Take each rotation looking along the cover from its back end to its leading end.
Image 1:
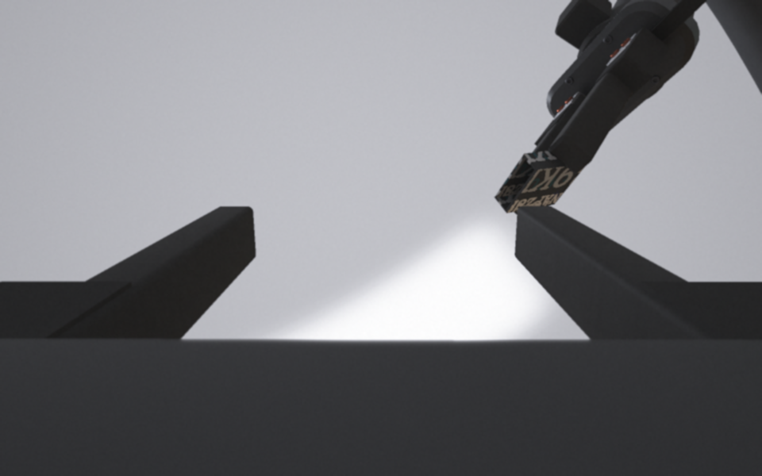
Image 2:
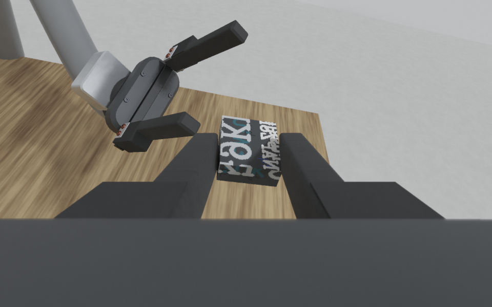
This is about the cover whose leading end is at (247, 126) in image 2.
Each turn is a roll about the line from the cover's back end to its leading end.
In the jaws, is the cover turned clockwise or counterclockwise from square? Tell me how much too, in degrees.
12° clockwise
